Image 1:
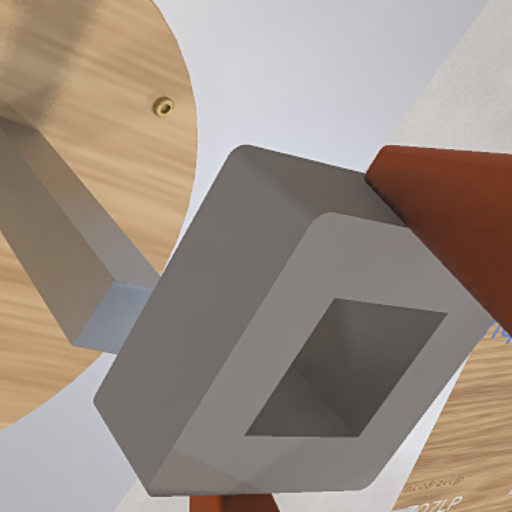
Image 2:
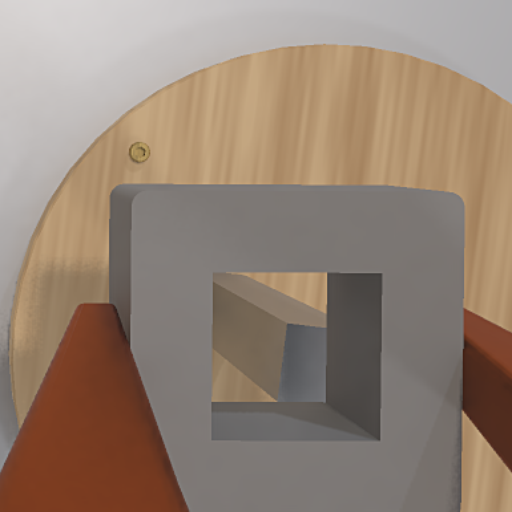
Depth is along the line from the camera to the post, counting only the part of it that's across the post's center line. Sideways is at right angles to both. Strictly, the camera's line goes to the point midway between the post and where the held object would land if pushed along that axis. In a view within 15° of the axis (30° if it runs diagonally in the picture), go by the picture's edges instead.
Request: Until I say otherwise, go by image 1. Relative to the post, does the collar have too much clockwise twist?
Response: No.

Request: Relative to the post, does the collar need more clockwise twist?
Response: Yes.

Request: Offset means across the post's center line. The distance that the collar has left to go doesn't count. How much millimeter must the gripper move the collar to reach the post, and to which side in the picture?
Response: 18 mm to the left

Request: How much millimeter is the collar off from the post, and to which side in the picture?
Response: 18 mm to the right

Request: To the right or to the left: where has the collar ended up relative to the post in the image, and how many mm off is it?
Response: To the right, 18 mm
